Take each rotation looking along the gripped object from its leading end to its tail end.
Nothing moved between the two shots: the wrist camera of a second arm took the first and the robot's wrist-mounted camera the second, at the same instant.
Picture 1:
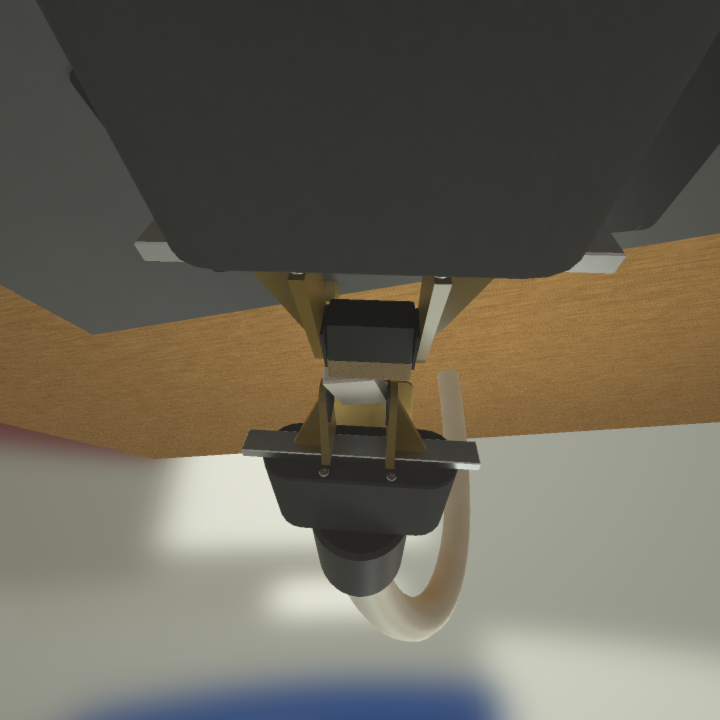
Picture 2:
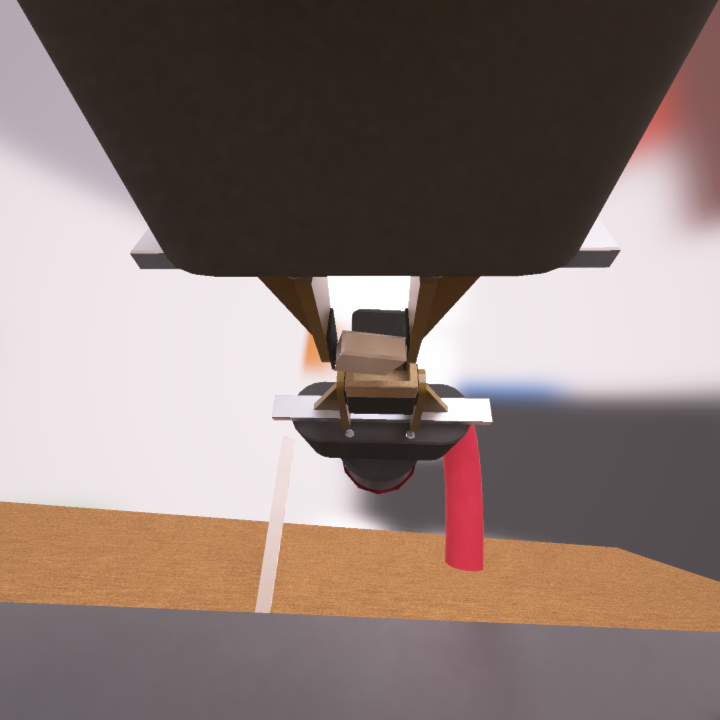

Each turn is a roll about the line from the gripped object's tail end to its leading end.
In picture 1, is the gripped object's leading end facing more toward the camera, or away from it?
Toward

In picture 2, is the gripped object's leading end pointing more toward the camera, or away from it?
Away

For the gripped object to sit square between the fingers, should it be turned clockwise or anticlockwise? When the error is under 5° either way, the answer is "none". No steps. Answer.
none

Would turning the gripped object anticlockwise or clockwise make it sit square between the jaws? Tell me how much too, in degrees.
Clockwise, 3°
